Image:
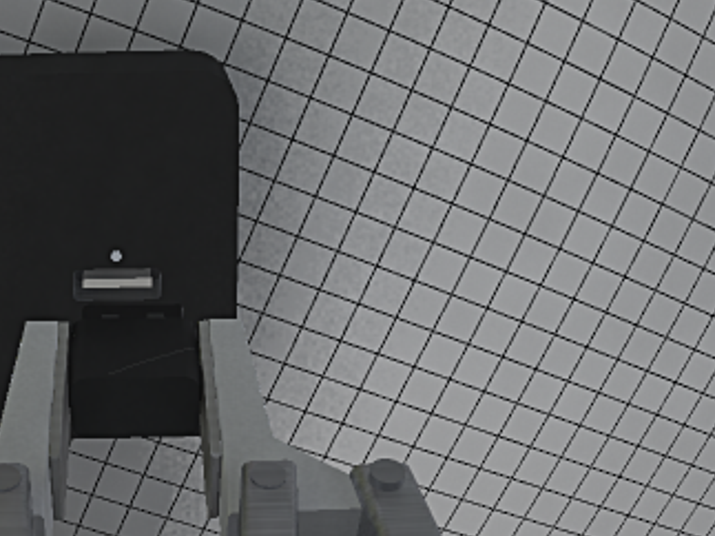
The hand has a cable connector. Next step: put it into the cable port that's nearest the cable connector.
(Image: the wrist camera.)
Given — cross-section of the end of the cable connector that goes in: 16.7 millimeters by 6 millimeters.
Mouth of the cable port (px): (117, 284)
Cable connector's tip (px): (132, 320)
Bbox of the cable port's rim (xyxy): [72, 268, 161, 301]
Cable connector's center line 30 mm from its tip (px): (135, 407)
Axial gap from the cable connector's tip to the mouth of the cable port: 31.9 mm
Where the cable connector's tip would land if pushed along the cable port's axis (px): (132, 252)
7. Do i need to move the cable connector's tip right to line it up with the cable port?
No
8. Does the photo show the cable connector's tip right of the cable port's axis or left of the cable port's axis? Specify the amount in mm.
Right, 2.9 mm
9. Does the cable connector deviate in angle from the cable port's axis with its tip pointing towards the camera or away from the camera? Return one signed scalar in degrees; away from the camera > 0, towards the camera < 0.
0
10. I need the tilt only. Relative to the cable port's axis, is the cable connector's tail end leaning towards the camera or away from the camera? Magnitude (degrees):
0°
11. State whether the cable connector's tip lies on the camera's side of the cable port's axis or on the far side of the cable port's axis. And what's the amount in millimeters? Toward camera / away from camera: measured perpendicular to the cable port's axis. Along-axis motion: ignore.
Camera's side, 6.7 mm
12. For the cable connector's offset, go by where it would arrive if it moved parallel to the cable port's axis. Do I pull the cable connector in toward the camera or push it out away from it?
Push it out away from the camera, 6.7 mm.
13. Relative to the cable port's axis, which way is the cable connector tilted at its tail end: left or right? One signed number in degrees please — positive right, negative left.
0
